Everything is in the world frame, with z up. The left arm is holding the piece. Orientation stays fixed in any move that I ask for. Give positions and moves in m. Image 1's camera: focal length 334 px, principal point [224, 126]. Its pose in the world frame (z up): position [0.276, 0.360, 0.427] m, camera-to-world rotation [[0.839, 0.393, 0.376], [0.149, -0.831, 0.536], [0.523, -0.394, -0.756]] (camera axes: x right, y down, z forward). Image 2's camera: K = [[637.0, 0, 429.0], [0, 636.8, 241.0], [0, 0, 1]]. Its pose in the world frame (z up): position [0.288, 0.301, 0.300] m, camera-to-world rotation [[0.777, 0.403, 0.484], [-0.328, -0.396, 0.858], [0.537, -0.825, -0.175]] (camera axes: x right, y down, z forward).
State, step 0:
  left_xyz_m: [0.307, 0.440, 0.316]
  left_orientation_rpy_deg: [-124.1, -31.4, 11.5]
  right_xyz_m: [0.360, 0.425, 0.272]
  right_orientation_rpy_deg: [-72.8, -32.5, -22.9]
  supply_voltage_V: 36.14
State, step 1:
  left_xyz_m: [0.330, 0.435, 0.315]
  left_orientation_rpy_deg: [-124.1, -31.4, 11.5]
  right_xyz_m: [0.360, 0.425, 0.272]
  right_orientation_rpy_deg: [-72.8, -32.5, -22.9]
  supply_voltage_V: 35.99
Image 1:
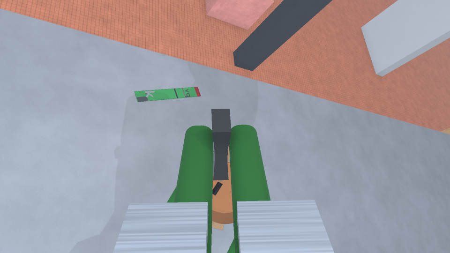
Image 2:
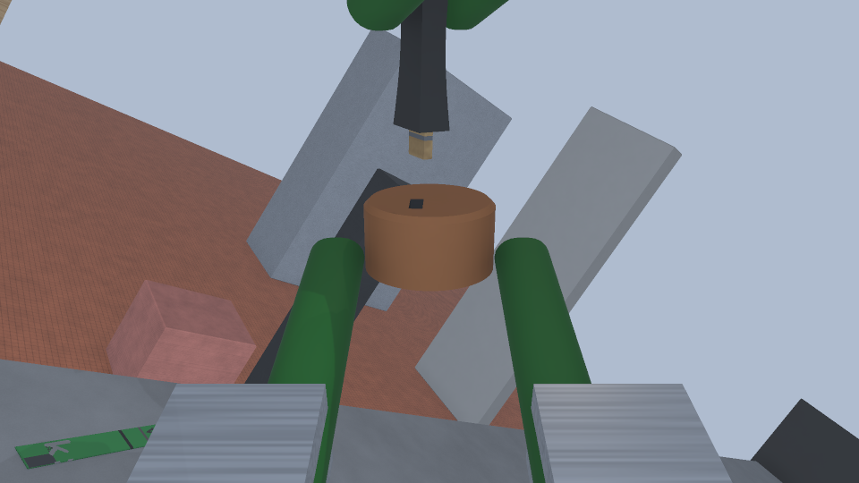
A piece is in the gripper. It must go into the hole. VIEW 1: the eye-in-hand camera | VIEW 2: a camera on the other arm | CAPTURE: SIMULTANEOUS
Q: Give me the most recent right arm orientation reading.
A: [-72.8, -32.5, -22.9]
